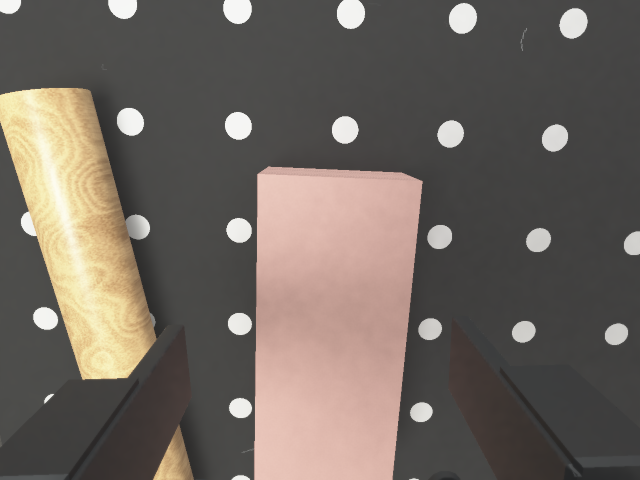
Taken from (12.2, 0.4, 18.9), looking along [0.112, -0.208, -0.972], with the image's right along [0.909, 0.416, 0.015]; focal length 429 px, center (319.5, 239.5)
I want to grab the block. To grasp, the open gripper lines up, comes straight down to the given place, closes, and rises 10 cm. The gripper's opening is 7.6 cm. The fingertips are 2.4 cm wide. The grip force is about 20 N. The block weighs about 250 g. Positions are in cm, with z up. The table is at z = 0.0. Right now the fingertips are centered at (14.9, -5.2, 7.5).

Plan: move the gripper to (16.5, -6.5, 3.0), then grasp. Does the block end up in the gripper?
Yes.

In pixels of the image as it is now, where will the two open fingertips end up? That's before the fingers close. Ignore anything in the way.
(246, 342) and (433, 336)

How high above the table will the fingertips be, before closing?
3.0 cm
